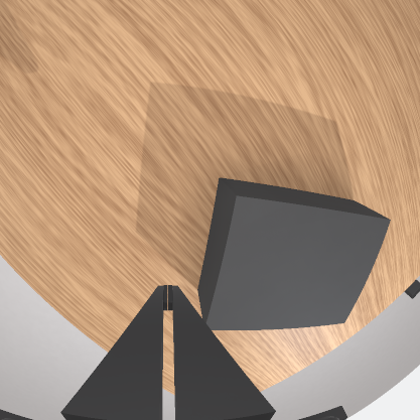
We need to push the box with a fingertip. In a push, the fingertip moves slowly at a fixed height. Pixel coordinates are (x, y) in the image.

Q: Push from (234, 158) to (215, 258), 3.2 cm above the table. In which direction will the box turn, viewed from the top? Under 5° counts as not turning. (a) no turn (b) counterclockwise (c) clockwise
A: b

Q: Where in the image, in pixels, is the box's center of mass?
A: (293, 259)

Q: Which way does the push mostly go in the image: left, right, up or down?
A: down
